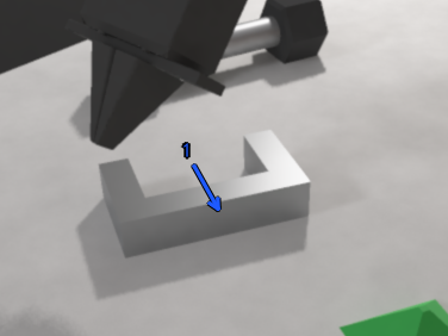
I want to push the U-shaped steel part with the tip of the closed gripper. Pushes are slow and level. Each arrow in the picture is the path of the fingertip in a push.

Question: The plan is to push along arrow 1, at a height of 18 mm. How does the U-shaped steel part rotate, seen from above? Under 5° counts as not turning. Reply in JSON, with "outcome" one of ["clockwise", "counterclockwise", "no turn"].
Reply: {"outcome": "no turn"}
